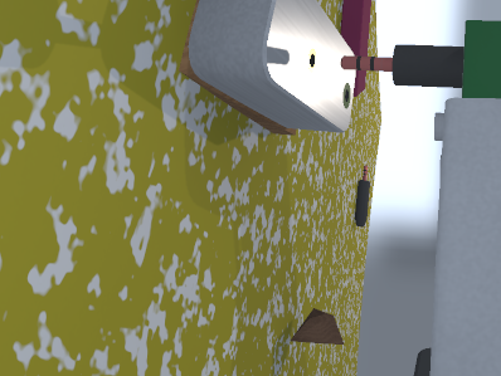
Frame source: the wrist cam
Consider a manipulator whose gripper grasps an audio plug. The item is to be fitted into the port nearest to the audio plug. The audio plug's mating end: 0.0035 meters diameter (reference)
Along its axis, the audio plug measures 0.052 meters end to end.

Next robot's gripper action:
It's lined up and straight, so guide it straight in.
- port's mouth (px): (312,60)
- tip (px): (342,62)
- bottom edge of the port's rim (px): (311,68)
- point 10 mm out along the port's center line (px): (349,62)
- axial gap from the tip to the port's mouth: 8.1 mm
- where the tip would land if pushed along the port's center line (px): (312,61)
